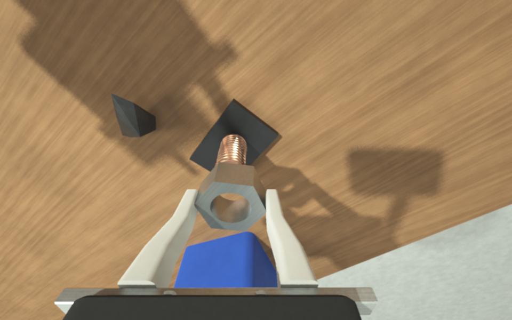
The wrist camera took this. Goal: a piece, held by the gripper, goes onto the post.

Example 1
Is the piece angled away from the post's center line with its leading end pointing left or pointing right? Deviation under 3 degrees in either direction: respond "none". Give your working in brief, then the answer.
Leading end at (233, 187)
20 mm back along its center line: (230, 208)
If it were straight, that would be at (230, 208)
The difference has a component of 0.0 px right
At about 1.66 px/mm, that's 0.0 / 1.66 = 0.0 mm
Its rear end leans asin(0.0 / 20) = 0° that way
=> none
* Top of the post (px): (229, 173)
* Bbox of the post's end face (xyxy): [214, 160, 243, 184]
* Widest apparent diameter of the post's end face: 29 px
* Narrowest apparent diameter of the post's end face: 23 px
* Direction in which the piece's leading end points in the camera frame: [0.00, -0.54, 0.84]
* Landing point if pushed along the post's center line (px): (235, 172)
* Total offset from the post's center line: 4.7 mm
